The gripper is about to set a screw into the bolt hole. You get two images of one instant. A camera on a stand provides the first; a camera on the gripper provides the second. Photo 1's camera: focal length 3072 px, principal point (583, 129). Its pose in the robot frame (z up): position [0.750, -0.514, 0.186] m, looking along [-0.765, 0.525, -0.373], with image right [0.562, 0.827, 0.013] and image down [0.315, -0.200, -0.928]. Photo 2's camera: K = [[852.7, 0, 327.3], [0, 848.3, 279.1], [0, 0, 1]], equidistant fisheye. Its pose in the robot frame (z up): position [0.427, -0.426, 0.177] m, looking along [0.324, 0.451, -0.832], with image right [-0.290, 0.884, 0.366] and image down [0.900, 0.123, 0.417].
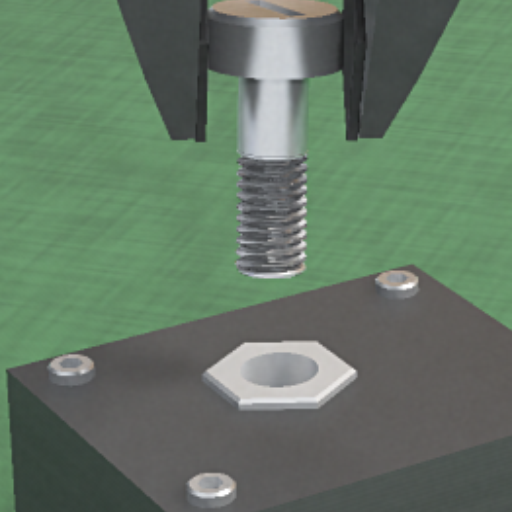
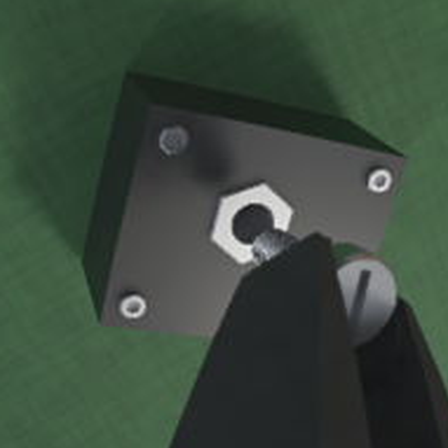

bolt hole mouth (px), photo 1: (279, 369)
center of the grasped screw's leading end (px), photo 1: (270, 270)
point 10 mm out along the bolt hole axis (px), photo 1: (277, 289)
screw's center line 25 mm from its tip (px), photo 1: (274, 49)
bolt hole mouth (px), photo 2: (252, 224)
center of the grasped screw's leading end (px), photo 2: (270, 247)
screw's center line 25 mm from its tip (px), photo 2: (342, 292)
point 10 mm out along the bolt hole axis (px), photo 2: (269, 244)
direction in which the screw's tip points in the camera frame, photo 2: [-0.50, -0.31, 0.81]
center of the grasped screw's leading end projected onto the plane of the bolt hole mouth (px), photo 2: (250, 222)
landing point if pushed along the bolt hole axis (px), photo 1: (273, 370)
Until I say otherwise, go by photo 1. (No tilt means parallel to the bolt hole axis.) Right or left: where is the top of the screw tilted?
right
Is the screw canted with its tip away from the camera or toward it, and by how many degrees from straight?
Tip toward the camera, 10°
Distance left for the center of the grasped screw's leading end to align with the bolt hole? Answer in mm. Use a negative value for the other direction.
-0.6
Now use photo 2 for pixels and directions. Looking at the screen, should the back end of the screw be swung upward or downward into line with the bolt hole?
downward
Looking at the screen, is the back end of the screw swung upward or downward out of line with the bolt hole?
upward
